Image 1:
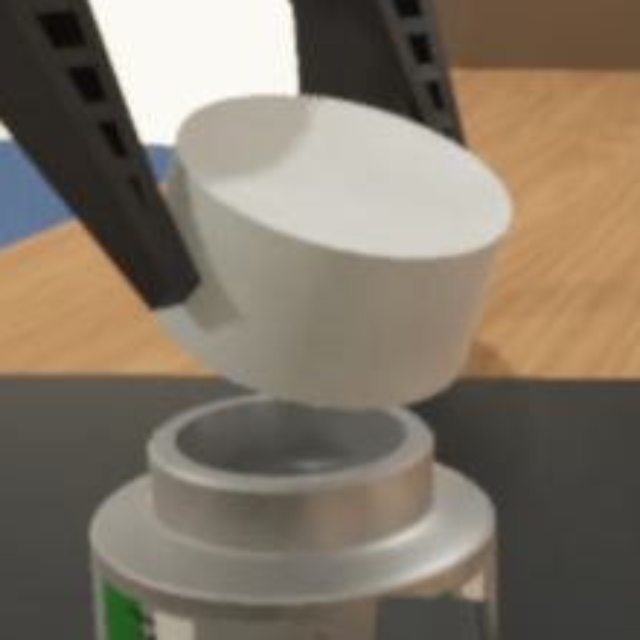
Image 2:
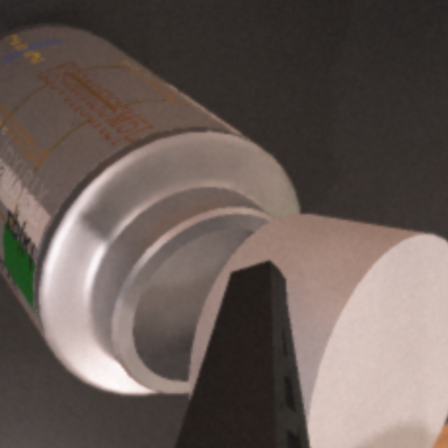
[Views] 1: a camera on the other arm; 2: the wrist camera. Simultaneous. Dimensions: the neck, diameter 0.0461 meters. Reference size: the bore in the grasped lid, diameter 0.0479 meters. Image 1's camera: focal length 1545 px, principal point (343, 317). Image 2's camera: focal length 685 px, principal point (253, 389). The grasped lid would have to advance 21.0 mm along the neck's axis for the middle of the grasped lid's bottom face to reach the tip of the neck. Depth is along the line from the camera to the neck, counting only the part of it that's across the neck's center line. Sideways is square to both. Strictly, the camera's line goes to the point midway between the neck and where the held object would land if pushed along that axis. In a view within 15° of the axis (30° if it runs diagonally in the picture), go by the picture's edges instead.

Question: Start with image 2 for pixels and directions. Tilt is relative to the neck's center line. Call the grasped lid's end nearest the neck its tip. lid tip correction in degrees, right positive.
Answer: 21

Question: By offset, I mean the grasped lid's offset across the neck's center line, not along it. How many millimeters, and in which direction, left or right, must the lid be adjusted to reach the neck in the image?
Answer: 4.9 mm, left

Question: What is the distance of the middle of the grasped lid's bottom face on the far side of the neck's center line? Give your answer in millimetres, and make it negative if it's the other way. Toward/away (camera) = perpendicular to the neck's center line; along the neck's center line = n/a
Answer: -0.4

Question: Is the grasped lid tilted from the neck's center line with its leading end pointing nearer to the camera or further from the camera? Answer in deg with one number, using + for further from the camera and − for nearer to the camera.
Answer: +2

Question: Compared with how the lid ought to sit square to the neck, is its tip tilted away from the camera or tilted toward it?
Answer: Away from the camera
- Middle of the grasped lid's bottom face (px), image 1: (307, 314)
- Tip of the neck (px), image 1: (290, 434)
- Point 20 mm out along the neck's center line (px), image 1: (287, 315)
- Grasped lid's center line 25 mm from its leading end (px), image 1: (344, 172)
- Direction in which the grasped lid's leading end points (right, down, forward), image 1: [-0.23, 0.84, 0.50]
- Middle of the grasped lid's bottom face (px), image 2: (284, 346)
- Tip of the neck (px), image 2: (213, 310)
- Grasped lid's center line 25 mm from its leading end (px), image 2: (395, 382)
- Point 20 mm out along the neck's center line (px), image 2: (264, 362)
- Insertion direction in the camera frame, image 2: [-0.54, -0.59, 0.60]
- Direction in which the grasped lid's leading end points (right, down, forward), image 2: [-0.74, -0.29, 0.61]
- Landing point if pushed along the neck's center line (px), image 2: (228, 292)
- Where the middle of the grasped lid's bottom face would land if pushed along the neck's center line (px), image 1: (311, 441)
